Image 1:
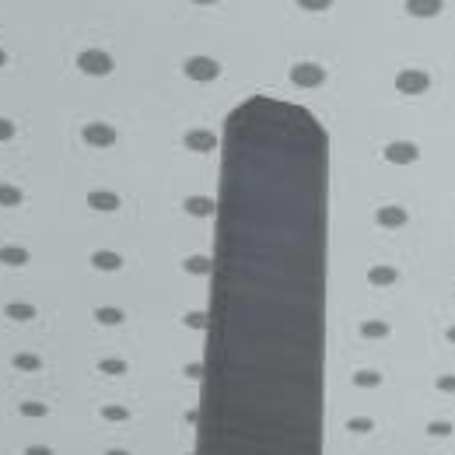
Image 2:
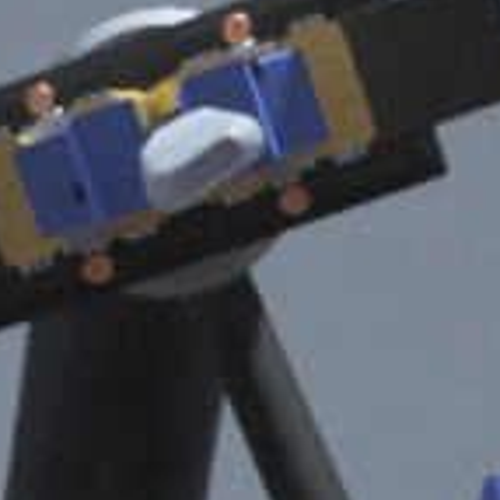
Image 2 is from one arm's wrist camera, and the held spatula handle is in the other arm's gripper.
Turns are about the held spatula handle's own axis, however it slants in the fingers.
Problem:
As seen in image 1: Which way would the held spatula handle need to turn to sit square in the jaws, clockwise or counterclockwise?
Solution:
Counterclockwise
